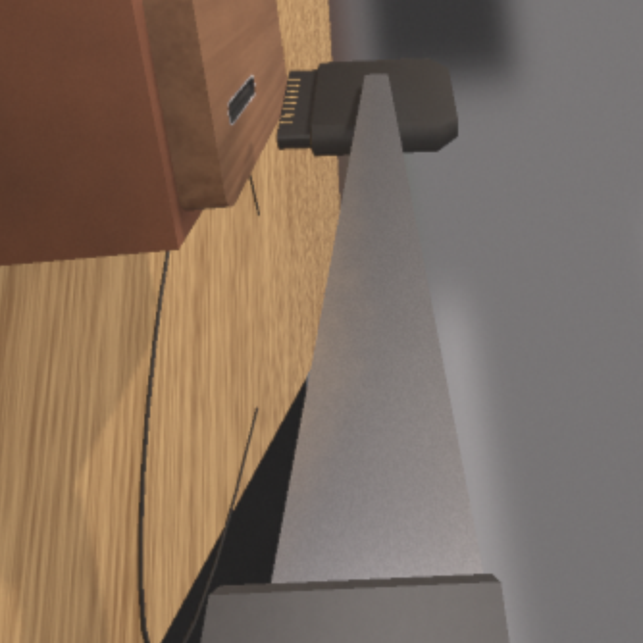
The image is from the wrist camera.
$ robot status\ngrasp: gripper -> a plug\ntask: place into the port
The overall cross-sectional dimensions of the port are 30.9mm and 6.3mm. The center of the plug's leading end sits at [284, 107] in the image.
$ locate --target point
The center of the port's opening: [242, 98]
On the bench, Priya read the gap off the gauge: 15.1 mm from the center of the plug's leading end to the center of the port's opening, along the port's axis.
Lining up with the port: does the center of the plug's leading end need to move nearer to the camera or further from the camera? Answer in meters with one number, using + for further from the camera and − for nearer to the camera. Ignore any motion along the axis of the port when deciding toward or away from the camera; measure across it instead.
0.0093
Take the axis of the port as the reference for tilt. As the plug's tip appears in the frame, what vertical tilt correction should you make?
Tip tilted down
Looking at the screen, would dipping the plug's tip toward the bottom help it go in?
Yes
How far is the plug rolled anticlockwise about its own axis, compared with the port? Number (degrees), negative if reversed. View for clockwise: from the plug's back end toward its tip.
23.2
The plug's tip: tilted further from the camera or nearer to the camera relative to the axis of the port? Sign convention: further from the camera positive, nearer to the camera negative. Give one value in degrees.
-1.0
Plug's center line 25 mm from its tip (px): [367, 104]
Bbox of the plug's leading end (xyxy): [276, 70, 291, 149]
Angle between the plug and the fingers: 90.0°
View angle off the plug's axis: 79.0°
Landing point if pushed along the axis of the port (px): [234, 112]
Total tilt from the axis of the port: 3.1°
